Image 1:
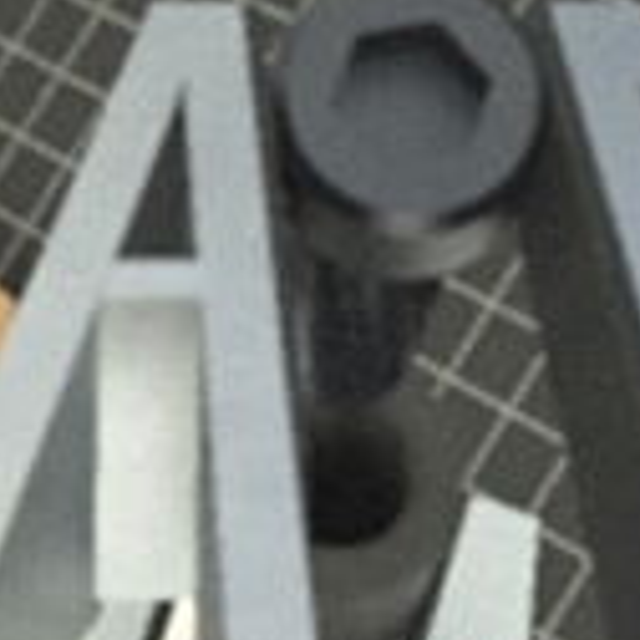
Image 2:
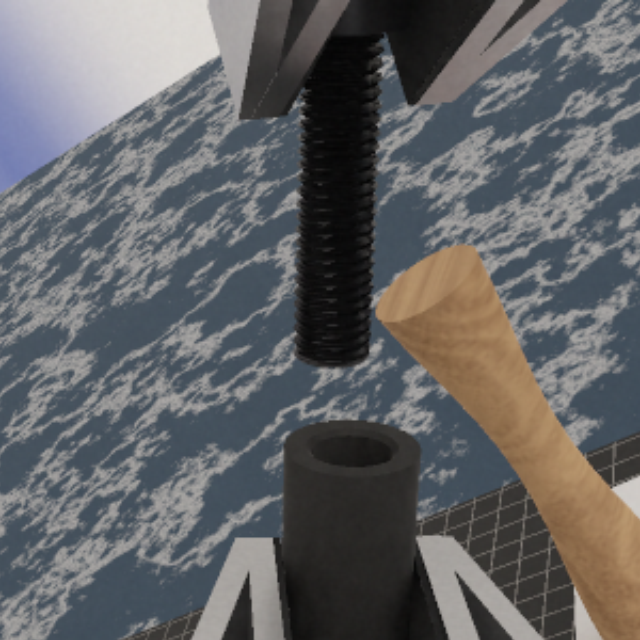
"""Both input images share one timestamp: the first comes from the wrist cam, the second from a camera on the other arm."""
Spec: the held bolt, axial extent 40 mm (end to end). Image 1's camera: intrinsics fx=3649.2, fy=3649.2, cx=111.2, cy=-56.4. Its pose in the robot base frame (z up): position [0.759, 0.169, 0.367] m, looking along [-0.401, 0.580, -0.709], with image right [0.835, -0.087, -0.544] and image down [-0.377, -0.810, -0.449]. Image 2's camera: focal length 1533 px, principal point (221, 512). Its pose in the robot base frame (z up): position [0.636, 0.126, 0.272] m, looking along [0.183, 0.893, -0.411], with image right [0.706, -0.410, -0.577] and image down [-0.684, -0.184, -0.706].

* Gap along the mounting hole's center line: 8 mm
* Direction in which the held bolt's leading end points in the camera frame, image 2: [0.00, 0.89, 0.46]
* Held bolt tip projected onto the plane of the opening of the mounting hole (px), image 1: (332, 378)
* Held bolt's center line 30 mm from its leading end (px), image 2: (342, 52)

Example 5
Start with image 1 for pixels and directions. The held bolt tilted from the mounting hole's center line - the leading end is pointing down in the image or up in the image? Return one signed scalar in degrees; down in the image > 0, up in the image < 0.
0
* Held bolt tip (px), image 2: (331, 355)

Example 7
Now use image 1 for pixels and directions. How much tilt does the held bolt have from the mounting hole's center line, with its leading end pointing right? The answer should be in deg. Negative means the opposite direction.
0
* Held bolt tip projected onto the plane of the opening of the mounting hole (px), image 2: (328, 427)
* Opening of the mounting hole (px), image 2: (352, 447)

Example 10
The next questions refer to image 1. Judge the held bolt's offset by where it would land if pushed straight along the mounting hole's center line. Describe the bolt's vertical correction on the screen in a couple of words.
Move it down

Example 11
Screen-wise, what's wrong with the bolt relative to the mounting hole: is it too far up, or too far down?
It's too far up on the screen.
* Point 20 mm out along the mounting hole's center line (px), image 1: (369, 378)
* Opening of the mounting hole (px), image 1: (339, 471)
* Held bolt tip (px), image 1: (343, 339)

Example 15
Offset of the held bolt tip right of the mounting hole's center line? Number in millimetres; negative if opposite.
0
